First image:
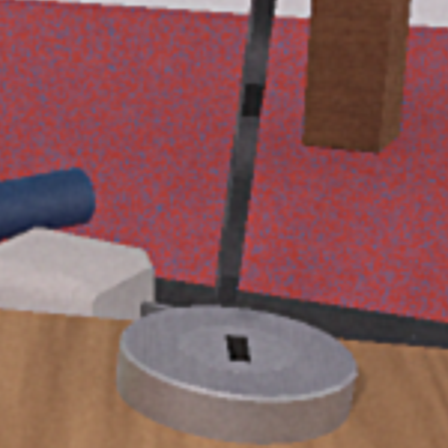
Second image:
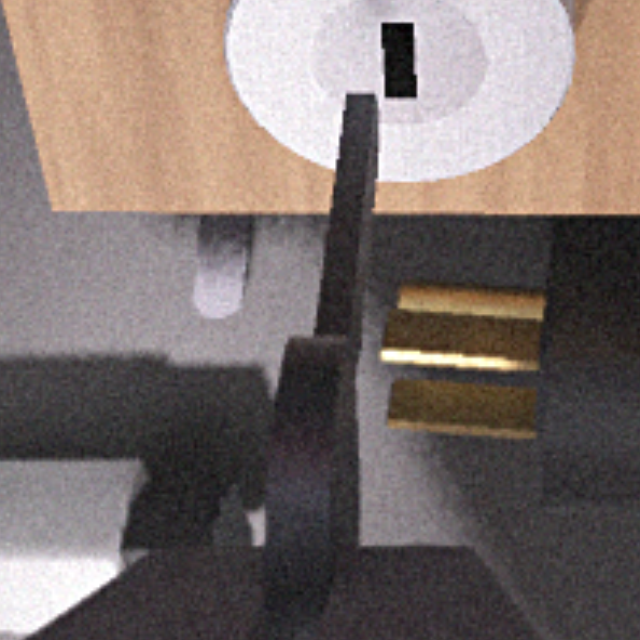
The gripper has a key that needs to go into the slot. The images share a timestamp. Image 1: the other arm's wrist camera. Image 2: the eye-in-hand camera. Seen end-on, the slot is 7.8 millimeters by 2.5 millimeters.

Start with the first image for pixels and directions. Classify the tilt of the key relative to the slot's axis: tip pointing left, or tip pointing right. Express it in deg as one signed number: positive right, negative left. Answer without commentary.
1
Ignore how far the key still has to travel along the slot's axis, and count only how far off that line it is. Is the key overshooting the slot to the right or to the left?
left
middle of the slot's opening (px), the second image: x=399, y=60
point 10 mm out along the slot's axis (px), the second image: x=392, y=153
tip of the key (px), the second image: x=364, y=116
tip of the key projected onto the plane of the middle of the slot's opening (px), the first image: x=218, y=347
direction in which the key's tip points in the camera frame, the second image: [-0.01, -0.52, 0.85]
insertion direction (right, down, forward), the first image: [-0.06, 0.90, 0.43]
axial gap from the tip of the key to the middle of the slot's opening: 5.8 mm
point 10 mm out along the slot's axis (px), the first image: x=250, y=266
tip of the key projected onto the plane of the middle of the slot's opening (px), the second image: x=369, y=63
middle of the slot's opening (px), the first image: x=238, y=348
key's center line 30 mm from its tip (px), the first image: x=260, y=26
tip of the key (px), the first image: x=224, y=299
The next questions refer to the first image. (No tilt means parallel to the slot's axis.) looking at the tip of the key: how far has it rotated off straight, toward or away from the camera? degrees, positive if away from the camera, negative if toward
-12°
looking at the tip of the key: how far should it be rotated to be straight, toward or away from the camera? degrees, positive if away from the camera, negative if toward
+12°
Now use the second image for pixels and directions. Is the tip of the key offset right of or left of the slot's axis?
left
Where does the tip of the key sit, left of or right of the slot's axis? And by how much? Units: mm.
left, 2.2 mm
